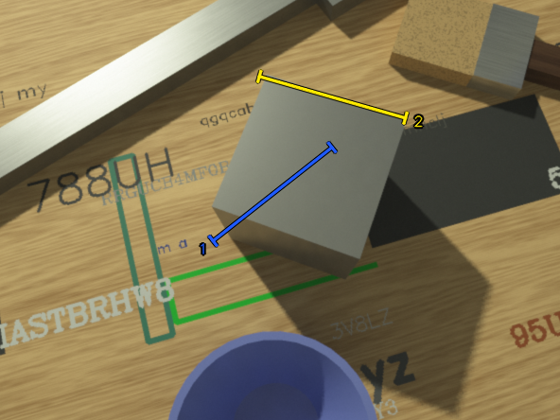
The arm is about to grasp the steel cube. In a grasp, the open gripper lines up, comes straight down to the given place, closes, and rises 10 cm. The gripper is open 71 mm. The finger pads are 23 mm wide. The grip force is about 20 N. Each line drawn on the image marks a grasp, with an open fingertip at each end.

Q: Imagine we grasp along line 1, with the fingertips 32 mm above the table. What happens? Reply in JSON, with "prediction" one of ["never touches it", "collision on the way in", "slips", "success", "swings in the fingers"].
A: {"prediction": "collision on the way in"}
